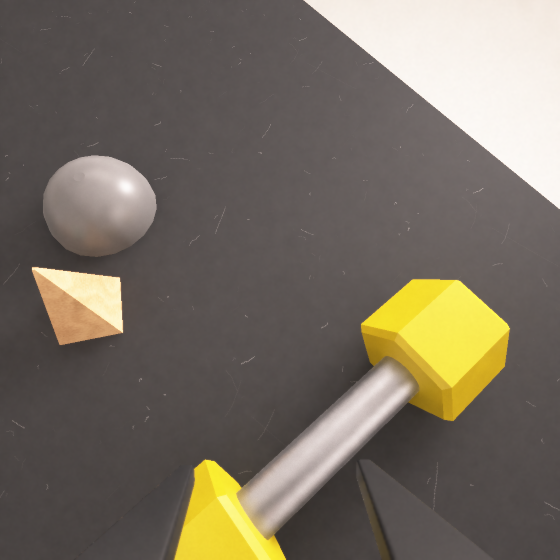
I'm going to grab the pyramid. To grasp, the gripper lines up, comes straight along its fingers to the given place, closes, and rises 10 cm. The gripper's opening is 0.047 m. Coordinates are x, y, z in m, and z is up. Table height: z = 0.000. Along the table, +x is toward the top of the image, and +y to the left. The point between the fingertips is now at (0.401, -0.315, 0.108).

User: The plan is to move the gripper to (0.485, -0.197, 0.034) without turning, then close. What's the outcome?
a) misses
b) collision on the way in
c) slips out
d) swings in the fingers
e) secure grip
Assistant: e

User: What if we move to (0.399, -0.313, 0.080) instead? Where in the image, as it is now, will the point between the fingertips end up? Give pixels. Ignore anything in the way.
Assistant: (271, 471)

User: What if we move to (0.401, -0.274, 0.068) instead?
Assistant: (168, 464)

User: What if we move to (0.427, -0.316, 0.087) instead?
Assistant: (278, 387)

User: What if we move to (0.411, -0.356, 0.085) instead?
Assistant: (389, 434)
